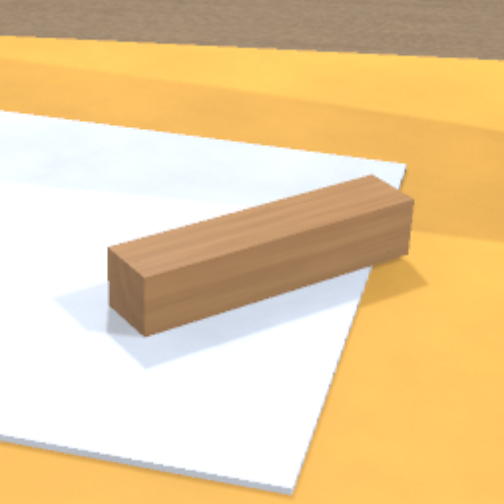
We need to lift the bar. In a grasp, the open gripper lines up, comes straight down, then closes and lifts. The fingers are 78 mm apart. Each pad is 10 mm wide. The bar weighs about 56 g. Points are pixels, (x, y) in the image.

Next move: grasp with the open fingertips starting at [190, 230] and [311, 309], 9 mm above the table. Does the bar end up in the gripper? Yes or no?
Yes
